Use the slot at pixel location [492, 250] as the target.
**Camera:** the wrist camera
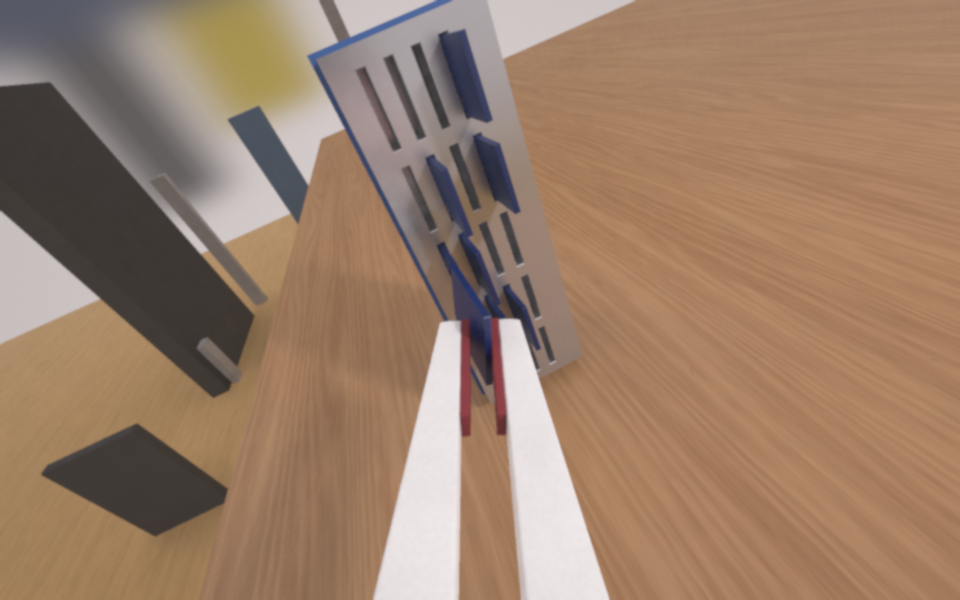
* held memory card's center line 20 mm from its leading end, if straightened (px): (474, 328)
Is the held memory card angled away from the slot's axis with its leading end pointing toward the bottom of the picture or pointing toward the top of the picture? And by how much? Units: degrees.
1° up
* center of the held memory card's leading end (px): (456, 296)
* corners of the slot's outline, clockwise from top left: (479, 225), (486, 221), (504, 272), (498, 276)
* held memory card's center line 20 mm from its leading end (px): (474, 329)
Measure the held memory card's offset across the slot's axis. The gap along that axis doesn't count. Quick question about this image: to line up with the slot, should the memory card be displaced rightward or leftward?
It should be displaced rightward.
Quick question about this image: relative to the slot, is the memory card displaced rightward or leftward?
It's displaced leftward.
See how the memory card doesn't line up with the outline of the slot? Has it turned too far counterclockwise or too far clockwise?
clockwise
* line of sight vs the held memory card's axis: 34°
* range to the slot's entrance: 16.4 cm
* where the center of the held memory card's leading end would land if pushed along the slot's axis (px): (437, 264)
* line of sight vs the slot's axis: 31°
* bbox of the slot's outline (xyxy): [479, 221, 504, 276]
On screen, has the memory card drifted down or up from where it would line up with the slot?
Down
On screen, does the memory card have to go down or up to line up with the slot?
Up
